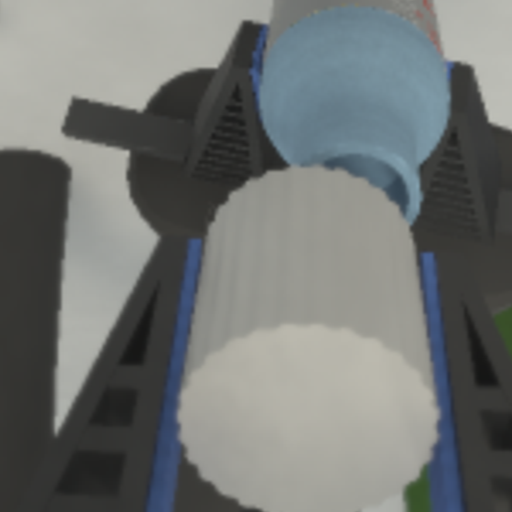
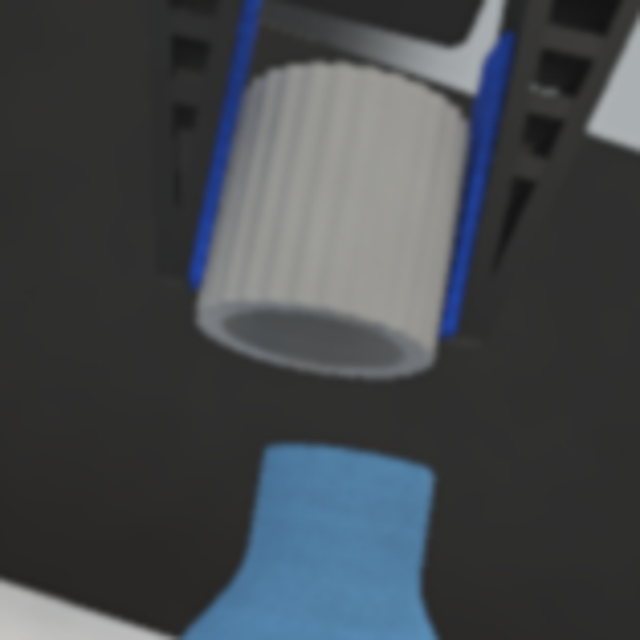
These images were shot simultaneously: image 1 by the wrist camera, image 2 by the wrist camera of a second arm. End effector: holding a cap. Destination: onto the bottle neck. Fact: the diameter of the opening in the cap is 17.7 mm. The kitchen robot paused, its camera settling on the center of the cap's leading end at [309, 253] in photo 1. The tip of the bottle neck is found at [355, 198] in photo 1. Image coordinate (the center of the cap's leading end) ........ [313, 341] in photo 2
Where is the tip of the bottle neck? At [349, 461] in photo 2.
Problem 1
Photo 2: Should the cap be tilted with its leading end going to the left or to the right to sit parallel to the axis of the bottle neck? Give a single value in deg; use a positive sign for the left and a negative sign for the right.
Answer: -1
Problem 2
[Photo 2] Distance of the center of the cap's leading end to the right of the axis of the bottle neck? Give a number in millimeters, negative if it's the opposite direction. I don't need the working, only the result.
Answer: -5.2
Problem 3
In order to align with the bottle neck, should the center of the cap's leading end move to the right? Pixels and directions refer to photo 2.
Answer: yes
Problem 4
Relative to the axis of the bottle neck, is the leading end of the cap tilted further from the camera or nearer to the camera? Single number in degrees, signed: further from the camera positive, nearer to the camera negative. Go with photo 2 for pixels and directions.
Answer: -2
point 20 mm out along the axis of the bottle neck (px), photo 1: [356, 325]
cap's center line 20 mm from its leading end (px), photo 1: [307, 401]
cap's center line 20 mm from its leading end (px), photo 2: [349, 148]
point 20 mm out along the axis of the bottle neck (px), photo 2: [381, 257]
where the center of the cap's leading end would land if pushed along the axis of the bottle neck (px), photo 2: [295, 453]
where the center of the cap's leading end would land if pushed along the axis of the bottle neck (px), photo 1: [312, 191]
